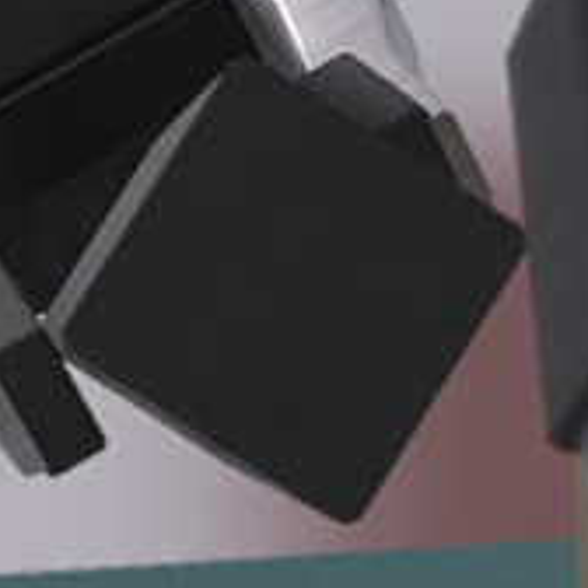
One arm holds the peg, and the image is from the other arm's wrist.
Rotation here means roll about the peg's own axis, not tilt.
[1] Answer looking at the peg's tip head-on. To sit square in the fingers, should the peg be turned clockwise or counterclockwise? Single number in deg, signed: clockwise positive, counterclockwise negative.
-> 27
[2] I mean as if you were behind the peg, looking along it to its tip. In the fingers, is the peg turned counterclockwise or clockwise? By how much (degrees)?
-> clockwise, 27 degrees
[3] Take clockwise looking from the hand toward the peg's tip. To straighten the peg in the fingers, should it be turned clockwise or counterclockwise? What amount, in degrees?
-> counterclockwise, 27 degrees
